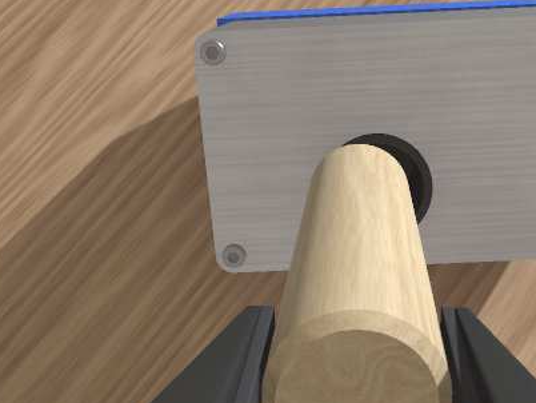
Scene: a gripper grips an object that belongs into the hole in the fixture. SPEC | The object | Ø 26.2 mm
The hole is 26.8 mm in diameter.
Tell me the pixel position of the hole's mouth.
(377, 189)

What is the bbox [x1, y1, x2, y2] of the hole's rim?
[330, 143, 423, 234]

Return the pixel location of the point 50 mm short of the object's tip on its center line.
(358, 254)

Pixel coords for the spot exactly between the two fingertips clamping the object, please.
(357, 328)

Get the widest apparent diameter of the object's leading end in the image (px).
84 px

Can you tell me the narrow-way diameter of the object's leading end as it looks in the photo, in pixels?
80 px

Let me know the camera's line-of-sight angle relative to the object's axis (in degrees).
15°

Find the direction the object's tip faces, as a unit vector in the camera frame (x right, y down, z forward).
[0.00, -0.32, 0.95]

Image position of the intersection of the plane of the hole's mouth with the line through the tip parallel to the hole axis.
(359, 177)

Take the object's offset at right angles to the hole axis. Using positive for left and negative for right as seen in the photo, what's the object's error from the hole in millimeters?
+5 mm

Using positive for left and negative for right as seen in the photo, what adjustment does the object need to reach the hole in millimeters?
-5 mm

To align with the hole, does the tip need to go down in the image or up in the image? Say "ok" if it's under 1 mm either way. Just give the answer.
down

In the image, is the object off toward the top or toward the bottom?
Top
